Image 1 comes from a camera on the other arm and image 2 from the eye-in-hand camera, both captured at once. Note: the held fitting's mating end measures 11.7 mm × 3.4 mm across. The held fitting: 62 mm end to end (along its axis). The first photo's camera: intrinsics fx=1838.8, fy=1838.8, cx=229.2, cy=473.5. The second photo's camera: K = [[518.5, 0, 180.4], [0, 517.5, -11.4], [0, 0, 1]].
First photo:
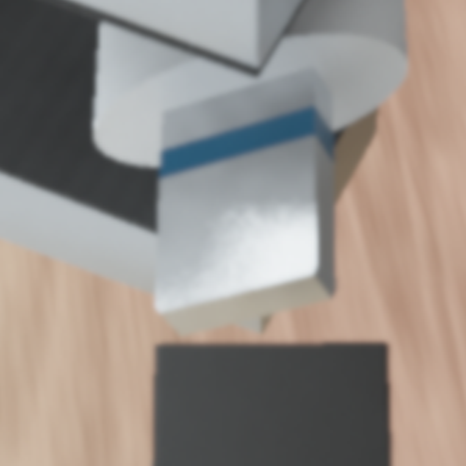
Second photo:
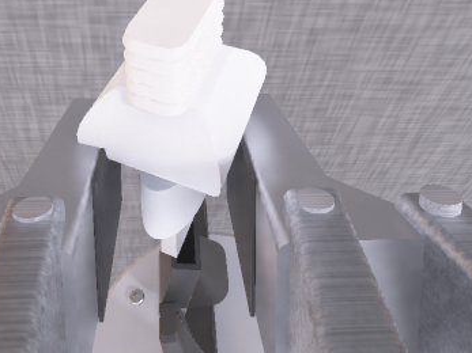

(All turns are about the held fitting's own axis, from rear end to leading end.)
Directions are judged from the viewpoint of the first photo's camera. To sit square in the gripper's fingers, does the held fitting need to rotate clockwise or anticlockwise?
clockwise
